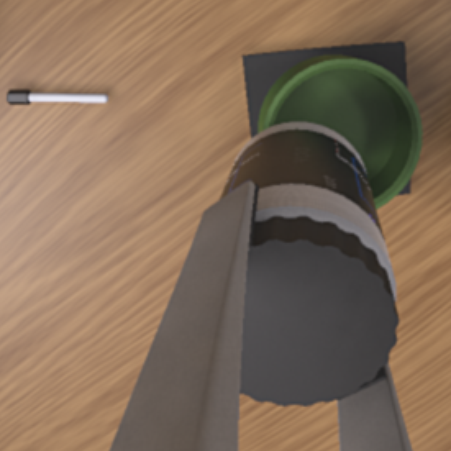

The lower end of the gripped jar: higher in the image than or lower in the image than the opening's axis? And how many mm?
13.7 mm lower

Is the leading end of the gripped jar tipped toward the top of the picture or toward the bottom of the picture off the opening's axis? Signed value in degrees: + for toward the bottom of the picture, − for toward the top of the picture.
-4

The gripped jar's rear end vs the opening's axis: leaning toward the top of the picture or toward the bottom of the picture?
Down
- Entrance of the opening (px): (344, 141)
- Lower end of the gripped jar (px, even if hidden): (298, 187)
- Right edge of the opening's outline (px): (413, 138)
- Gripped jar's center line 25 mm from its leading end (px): (297, 214)
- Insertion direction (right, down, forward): [-0.21, -0.29, 0.93]
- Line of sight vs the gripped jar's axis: 23 degrees
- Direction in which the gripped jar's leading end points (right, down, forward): [-0.05, -0.37, 0.93]
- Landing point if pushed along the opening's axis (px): (293, 175)
